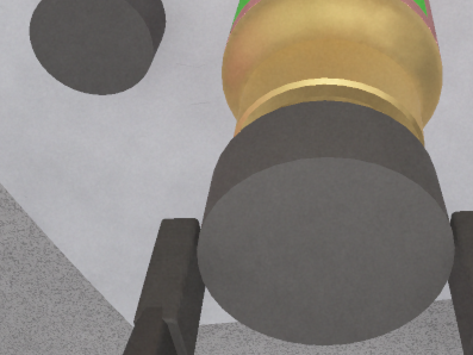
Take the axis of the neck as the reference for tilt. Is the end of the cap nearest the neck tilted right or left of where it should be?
left
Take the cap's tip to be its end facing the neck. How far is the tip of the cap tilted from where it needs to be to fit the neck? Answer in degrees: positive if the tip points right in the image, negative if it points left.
-3°
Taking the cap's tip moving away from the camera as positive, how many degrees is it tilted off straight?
10°
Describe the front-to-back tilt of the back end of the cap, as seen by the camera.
Leaning toward the camera
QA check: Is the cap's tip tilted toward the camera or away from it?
The tip is tilted 10° away from the camera.
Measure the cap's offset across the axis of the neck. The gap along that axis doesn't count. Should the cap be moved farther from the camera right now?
Yes
